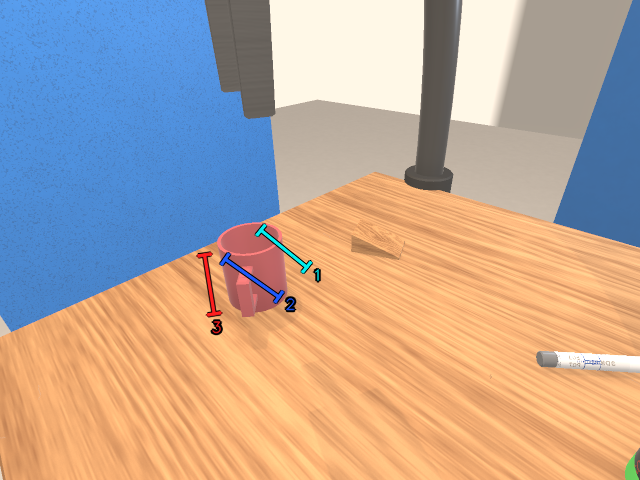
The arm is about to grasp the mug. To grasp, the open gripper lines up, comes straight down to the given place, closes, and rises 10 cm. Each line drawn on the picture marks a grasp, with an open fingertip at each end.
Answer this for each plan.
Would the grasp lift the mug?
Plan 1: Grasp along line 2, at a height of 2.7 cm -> Yes.
